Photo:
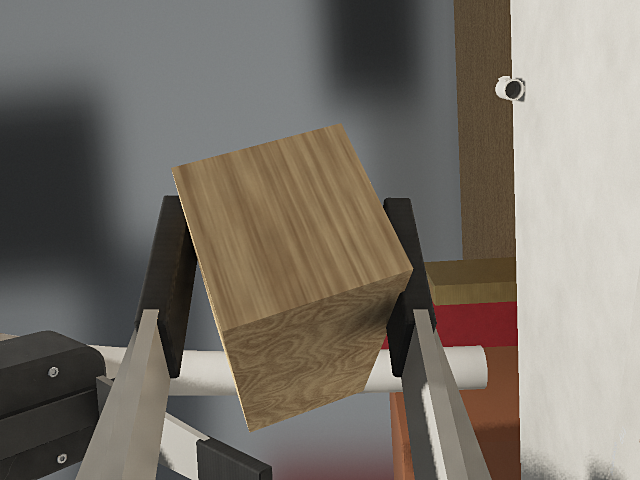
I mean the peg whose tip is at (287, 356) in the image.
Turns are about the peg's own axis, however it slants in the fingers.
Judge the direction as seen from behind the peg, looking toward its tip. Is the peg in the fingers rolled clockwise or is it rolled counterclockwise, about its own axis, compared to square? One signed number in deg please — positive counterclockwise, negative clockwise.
19
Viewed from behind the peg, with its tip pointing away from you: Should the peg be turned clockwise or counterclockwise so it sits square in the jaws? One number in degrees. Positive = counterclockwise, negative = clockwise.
-19
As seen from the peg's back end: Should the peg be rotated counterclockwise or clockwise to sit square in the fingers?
clockwise
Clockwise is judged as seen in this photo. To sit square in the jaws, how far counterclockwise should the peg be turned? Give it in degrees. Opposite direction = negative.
-19
